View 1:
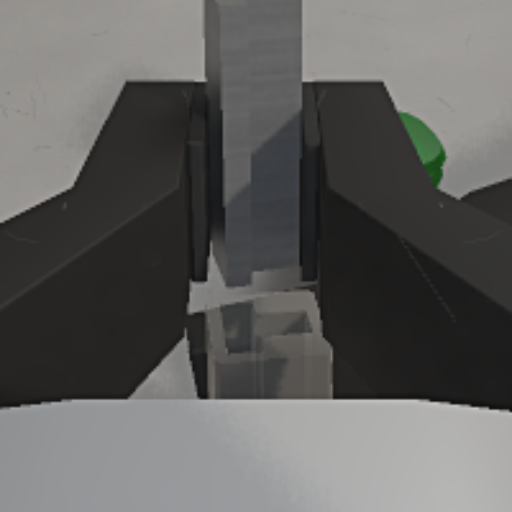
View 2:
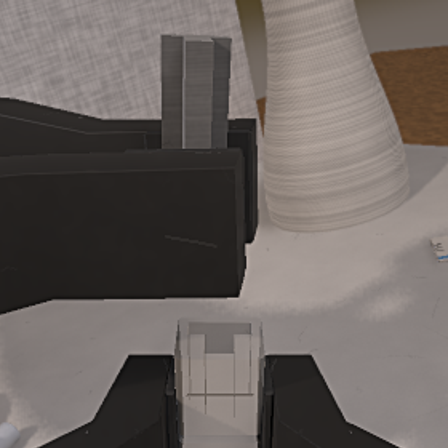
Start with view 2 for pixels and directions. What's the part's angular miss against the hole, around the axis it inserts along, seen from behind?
5.8 degrees counterclockwise

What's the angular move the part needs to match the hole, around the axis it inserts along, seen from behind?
5.8 degrees clockwise

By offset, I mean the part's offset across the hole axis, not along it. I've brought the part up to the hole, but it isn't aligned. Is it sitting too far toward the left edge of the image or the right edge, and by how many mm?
The left edge, 4.2 mm

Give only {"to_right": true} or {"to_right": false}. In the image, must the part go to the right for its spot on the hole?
{"to_right": true}

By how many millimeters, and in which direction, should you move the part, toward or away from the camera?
1.6 mm toward the camera

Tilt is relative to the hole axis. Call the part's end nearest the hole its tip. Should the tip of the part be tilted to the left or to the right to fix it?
The tip should be tilted to the right.

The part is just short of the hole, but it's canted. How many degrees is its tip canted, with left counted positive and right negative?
+2.5°

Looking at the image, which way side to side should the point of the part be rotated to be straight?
Right
